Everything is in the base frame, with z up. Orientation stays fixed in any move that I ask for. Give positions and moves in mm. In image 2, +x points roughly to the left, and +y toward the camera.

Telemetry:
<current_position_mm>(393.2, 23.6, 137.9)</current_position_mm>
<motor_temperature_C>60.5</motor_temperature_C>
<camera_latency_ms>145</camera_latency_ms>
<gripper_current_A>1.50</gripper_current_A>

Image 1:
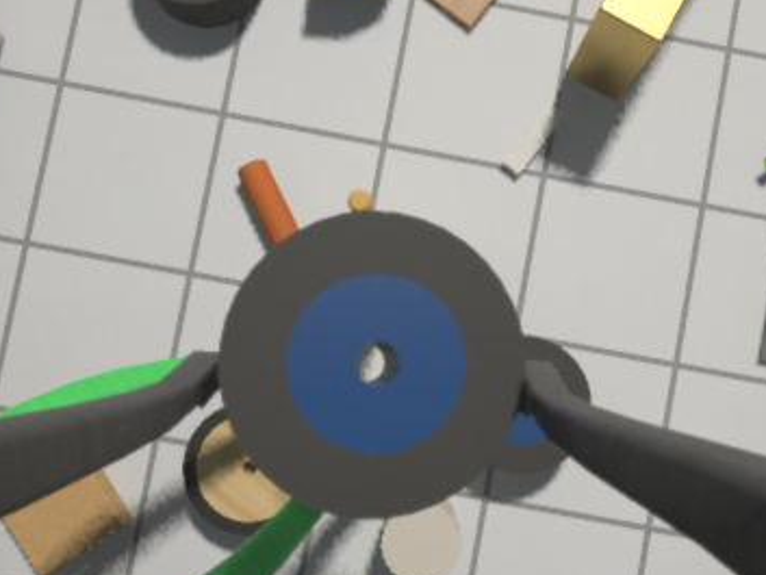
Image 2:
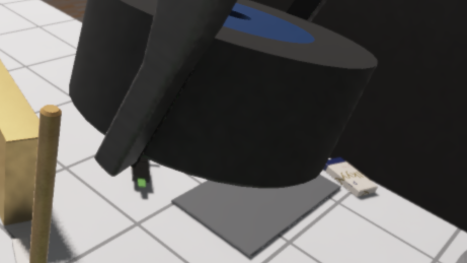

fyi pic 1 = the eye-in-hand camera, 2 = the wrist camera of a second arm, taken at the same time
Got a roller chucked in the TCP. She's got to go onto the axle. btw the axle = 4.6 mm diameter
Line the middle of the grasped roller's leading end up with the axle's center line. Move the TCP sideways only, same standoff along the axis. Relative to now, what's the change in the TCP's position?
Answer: (25.4, -16.9, 0.0)
